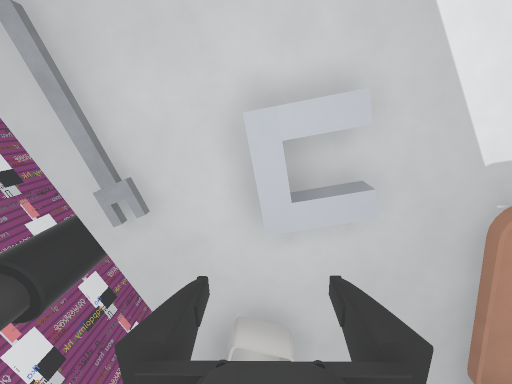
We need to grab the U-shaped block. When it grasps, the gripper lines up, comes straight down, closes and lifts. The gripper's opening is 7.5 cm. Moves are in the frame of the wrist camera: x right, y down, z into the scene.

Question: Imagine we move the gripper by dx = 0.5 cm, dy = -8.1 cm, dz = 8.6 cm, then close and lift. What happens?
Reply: It's held firmly, and lifts cleanly.

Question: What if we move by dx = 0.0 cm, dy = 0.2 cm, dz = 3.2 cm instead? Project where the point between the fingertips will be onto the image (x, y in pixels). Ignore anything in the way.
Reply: (266, 272)

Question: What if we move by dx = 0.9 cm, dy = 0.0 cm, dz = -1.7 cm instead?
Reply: (285, 296)
